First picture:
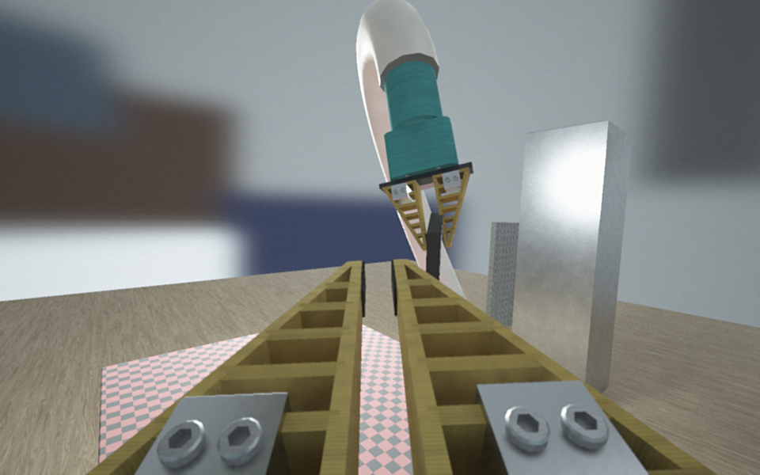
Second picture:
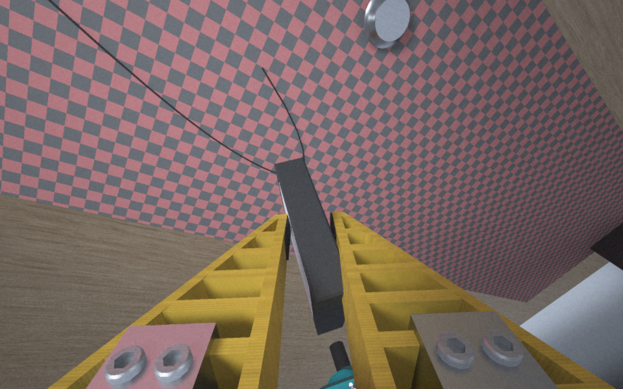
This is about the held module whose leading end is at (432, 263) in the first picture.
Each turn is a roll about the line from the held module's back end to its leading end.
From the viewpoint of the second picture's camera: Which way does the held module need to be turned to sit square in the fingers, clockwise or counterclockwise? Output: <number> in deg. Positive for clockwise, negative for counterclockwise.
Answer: 14
